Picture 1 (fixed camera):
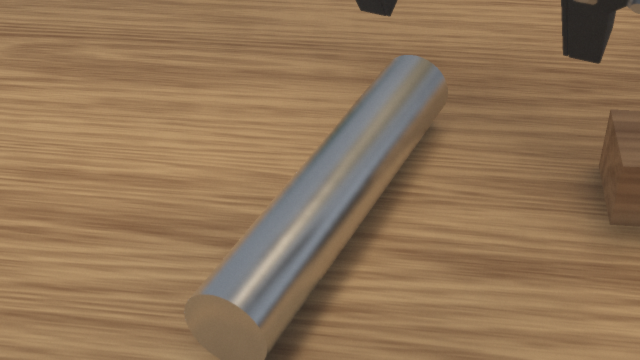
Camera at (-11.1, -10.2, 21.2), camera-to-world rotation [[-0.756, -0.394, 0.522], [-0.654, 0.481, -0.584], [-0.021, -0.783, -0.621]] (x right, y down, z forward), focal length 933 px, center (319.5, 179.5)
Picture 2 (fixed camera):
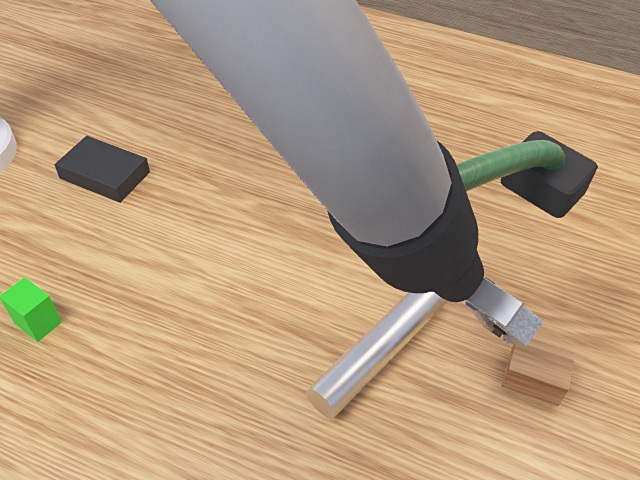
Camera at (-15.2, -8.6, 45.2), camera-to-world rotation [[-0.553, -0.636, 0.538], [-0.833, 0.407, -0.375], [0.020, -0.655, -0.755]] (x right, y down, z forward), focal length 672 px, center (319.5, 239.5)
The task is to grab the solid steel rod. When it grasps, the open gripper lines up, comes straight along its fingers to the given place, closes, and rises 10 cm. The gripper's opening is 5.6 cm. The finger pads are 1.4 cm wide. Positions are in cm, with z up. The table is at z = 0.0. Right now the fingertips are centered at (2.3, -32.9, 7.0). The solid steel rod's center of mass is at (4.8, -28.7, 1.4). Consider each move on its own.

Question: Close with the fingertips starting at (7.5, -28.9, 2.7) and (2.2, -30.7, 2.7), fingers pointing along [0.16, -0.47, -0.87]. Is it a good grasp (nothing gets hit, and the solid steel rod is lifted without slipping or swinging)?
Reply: No.

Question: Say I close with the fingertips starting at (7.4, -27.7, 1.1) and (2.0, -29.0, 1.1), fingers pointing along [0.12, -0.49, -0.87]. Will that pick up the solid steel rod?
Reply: Yes.

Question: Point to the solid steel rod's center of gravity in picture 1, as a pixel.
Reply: (334, 189)

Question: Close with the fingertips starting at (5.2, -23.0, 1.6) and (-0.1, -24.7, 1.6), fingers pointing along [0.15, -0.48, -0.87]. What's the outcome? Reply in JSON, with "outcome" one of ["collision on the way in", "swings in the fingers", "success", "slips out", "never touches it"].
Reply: {"outcome": "swings in the fingers"}

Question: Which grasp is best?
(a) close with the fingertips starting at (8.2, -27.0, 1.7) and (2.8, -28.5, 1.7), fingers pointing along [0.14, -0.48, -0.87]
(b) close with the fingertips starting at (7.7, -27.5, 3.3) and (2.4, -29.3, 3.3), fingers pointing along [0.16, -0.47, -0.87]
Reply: (a)

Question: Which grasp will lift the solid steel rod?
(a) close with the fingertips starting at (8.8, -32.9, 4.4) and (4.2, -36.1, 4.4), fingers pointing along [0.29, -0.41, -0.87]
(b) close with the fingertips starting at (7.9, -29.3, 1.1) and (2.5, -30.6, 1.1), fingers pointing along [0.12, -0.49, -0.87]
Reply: (b)
